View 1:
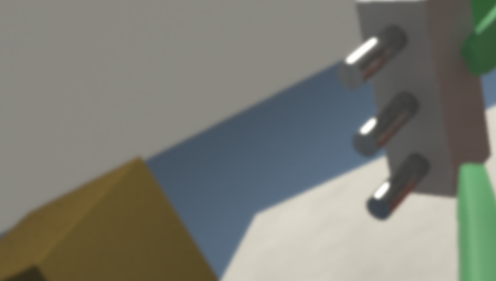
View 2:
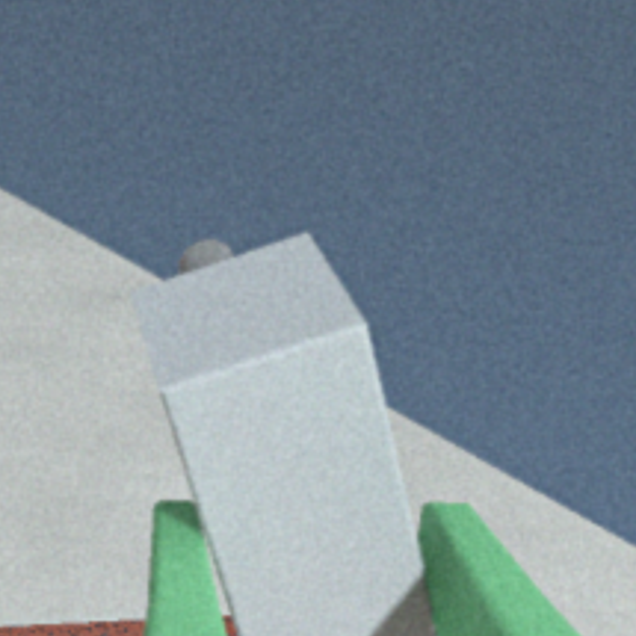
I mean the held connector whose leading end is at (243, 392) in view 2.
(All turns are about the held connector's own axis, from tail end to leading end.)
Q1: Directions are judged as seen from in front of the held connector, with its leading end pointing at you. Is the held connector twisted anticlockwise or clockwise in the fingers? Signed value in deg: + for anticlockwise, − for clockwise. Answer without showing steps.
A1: -19
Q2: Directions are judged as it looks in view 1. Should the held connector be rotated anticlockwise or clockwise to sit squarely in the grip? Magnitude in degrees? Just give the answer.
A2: Anticlockwise, 19°
